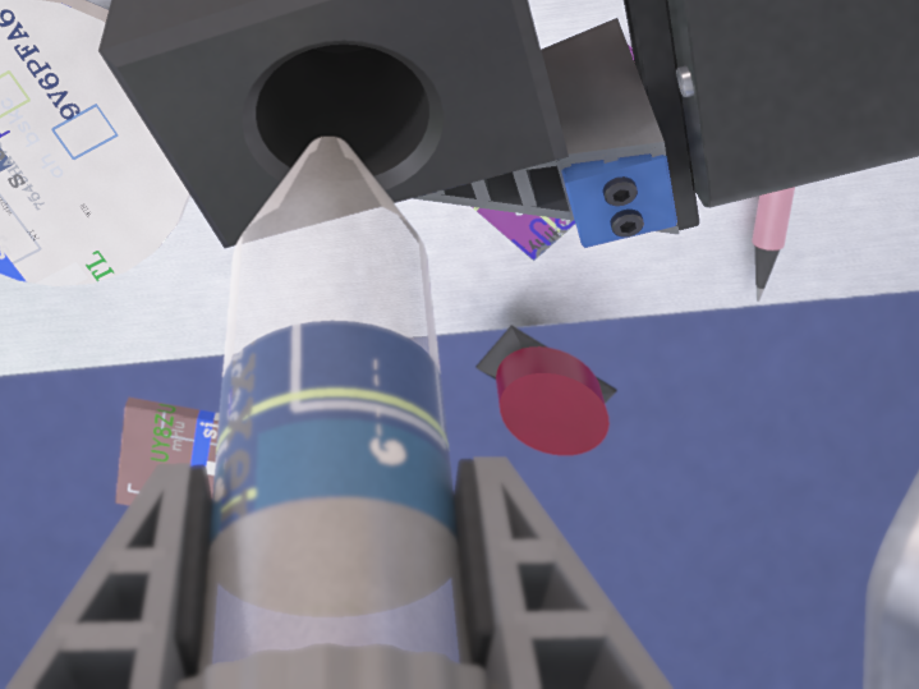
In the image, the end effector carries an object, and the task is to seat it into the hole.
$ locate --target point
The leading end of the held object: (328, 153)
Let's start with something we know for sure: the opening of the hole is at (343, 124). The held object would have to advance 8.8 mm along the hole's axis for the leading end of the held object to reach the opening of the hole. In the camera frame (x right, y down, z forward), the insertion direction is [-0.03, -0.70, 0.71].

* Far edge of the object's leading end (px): (329, 169)
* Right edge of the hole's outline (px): (430, 123)
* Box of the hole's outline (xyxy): [255, 52, 430, 189]
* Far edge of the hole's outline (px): (344, 189)
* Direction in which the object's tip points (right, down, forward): [-0.03, -0.70, 0.71]
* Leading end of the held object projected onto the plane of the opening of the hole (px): (328, 116)

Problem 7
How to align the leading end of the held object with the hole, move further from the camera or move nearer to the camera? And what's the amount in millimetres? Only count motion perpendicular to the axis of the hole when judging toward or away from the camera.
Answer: 1.8 mm further

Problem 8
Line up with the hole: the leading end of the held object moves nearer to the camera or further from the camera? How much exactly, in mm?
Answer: 1.8 mm further

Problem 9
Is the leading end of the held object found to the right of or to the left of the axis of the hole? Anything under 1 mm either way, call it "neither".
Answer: Left

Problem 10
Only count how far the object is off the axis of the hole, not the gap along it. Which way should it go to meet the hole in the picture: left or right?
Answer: Right

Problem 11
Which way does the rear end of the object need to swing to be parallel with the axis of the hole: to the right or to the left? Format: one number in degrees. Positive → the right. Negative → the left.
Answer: 0
